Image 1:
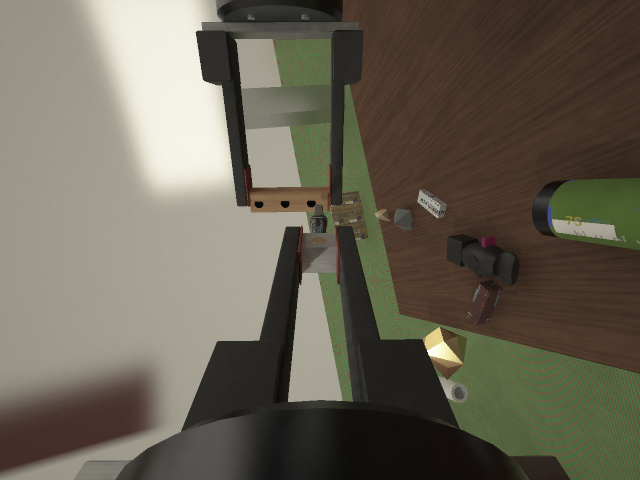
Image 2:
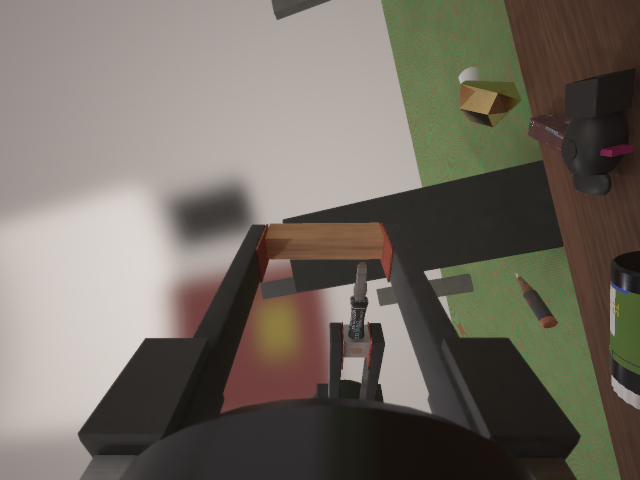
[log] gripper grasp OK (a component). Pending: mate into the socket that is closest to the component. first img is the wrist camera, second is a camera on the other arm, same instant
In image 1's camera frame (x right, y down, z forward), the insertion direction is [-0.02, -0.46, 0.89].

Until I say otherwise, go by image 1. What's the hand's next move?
Move the component 6.0 mm left and 0.8 mm away from the camera. Then slide it straight in.

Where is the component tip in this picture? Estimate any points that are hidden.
(318, 206)

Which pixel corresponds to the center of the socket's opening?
(311, 203)

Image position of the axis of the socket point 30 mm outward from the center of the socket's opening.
(311, 217)

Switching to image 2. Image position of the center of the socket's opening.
(353, 251)

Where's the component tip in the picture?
(362, 264)

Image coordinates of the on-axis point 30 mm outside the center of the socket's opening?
(351, 288)

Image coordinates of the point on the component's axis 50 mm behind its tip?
(357, 318)

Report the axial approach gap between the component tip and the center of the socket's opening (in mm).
8.9 mm

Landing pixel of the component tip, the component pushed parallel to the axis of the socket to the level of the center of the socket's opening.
(363, 252)

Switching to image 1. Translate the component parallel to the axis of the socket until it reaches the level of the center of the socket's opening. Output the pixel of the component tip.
(318, 202)
